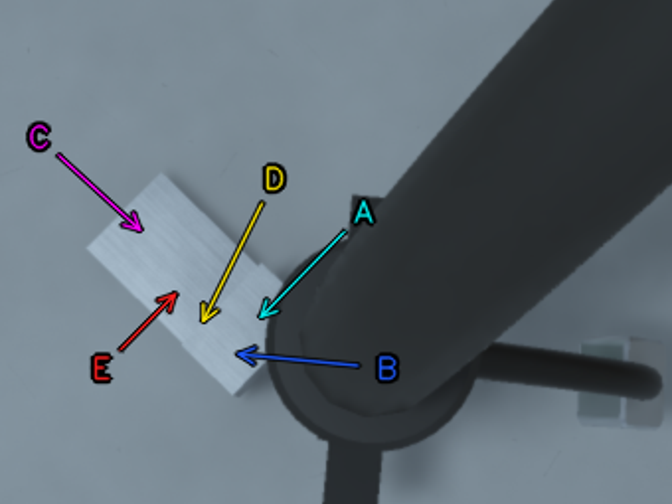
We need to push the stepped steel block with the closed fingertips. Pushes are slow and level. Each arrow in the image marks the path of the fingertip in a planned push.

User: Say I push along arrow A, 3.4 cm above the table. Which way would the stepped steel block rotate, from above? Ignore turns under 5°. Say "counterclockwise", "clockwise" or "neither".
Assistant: clockwise
